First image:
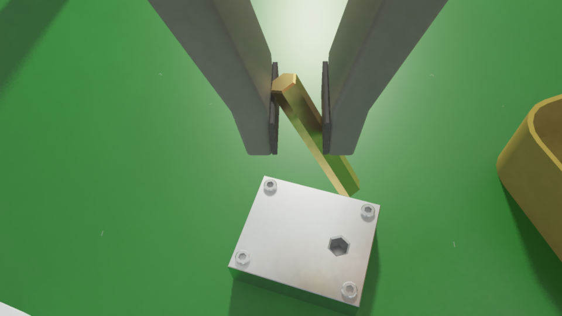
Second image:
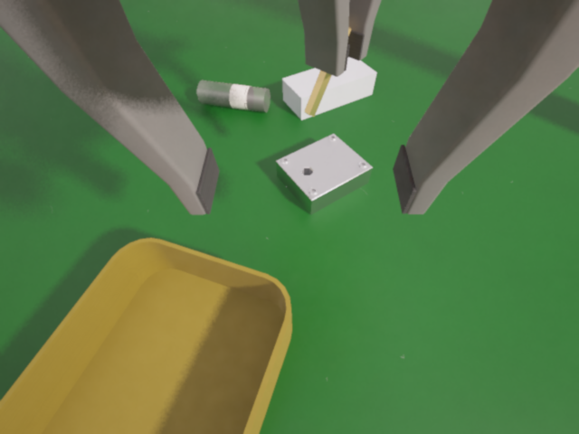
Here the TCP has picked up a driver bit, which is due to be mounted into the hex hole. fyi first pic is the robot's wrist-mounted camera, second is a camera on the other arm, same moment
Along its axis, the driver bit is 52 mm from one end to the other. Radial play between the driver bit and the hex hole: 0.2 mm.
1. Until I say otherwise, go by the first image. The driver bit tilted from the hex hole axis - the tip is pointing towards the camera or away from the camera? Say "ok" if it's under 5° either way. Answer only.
ok
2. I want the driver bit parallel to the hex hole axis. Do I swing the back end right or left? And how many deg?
right, 26°
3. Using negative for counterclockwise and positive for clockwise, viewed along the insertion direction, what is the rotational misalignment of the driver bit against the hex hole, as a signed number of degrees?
-16°
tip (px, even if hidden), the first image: (349, 187)
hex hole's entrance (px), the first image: (339, 245)
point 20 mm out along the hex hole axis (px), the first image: (342, 227)
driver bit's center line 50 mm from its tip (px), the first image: (285, 86)
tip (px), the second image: (309, 113)
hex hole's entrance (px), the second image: (307, 171)
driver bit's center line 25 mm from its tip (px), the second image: (325, 74)
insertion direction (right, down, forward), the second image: [0.02, 0.58, 0.82]
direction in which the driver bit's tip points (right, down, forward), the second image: [-0.34, 0.72, 0.60]
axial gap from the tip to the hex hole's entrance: 53.4 mm
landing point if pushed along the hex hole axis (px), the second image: (307, 171)
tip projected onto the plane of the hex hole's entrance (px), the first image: (339, 245)
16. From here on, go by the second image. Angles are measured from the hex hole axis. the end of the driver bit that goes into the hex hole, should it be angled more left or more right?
right
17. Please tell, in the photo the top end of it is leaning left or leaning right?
right
